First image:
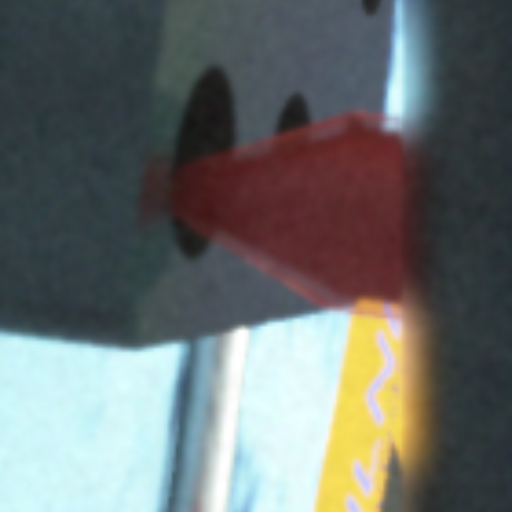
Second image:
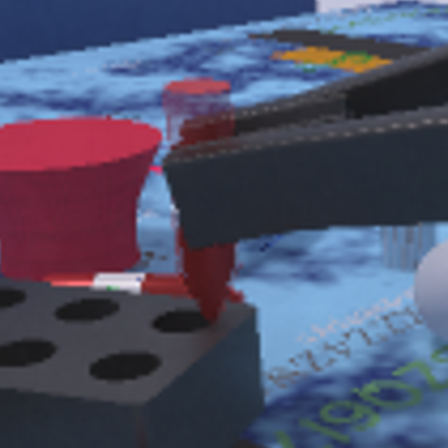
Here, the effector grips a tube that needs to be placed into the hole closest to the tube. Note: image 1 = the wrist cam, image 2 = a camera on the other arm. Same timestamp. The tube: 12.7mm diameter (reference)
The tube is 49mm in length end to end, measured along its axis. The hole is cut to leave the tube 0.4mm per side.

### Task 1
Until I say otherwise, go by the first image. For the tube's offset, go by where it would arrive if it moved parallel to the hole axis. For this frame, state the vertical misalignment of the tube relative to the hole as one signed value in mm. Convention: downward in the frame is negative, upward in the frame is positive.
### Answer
-2.1 mm
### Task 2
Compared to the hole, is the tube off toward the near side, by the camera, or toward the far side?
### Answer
Toward the near side, 5.3 mm.
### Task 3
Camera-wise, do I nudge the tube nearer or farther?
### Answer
farther
